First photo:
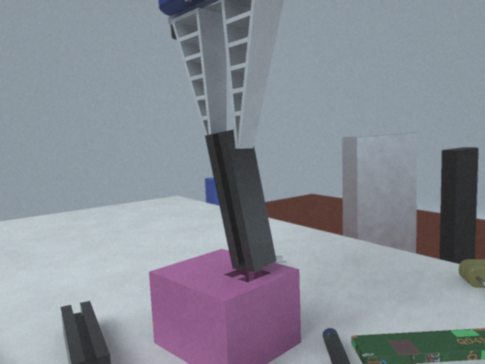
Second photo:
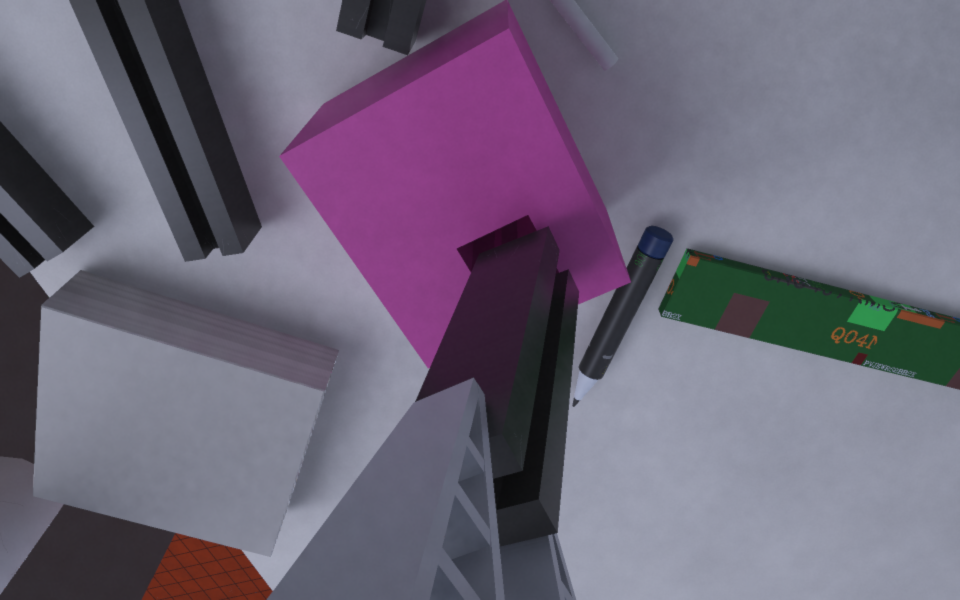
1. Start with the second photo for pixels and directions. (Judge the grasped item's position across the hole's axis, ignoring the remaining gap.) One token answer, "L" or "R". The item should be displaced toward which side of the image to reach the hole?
L

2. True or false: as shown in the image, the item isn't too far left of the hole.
True

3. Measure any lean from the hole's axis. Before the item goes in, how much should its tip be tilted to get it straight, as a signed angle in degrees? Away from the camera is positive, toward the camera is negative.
-4°

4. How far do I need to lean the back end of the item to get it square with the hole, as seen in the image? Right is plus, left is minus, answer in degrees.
8°

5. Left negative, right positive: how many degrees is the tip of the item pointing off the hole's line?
8°
